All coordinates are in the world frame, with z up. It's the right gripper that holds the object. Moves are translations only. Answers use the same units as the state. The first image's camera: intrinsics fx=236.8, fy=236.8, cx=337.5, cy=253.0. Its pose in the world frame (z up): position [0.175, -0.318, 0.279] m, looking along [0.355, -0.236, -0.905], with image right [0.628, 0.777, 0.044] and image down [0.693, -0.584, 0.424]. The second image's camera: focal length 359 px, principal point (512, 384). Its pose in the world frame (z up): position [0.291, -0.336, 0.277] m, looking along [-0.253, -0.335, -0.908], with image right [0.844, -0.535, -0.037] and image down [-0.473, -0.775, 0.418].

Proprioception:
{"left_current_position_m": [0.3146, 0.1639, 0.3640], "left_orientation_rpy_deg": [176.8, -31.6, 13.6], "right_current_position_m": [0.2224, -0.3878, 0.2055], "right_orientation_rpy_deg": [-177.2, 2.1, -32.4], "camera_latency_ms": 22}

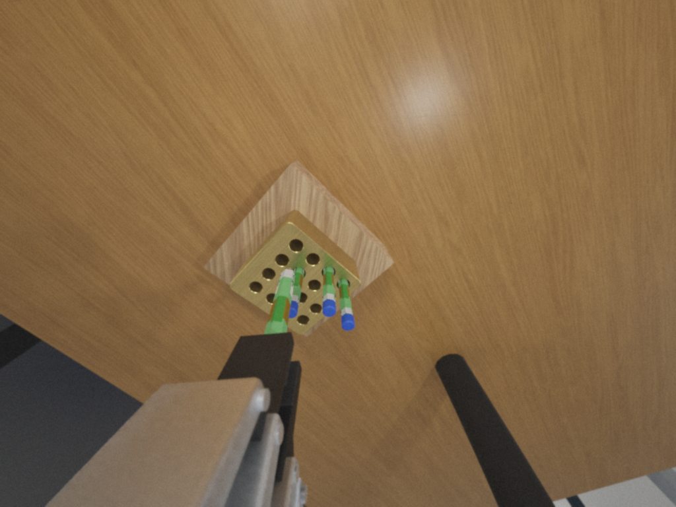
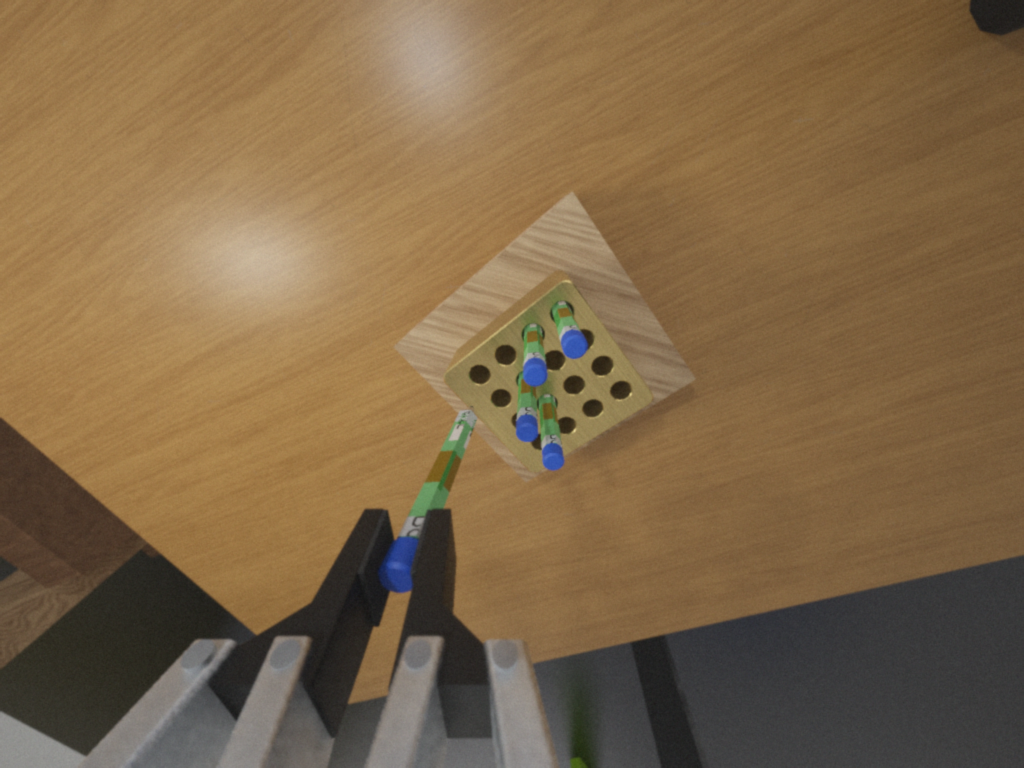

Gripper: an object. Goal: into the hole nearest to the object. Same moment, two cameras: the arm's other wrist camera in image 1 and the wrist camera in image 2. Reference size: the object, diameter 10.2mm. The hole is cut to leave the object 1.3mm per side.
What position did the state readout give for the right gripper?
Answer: [0.2224, -0.3878, 0.2055]
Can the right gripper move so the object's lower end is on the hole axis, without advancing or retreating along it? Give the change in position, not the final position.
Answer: [-0.0004, 0.0009, 0.0000]
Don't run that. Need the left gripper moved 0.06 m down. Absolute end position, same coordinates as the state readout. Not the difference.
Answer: [0.3146, 0.1639, 0.3040]
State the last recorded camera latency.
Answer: 22 ms
